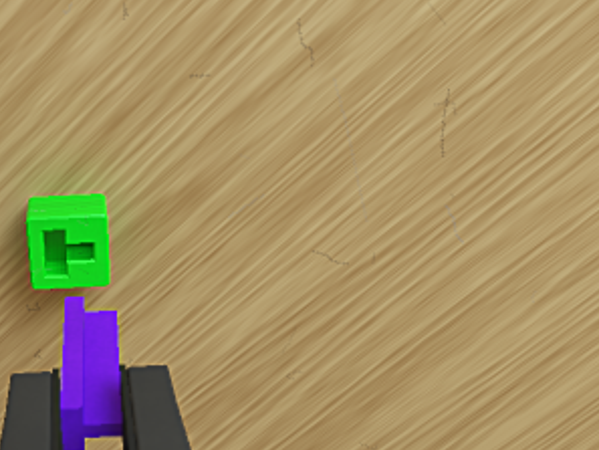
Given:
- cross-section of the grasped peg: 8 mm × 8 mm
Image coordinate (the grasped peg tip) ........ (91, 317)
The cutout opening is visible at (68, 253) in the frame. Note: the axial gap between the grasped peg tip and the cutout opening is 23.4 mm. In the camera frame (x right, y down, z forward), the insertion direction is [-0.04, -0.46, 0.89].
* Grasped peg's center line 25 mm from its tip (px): (92, 420)
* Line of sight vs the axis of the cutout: 26 degrees
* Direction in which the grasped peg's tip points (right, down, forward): [-0.02, -0.51, 0.86]
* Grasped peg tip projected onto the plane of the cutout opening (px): (88, 252)
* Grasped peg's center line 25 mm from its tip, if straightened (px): (96, 411)

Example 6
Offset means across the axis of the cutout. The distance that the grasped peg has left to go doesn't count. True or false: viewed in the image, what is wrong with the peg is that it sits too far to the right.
True

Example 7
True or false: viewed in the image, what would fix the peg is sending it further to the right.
False

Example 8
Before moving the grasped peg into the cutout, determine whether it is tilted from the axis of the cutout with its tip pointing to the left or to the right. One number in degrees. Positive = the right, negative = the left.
1

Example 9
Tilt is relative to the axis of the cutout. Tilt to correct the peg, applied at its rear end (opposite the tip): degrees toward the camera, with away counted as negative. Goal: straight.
3°

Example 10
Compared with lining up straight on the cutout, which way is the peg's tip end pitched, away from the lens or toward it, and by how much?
Toward the lens, 3°
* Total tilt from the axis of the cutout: 4 degrees
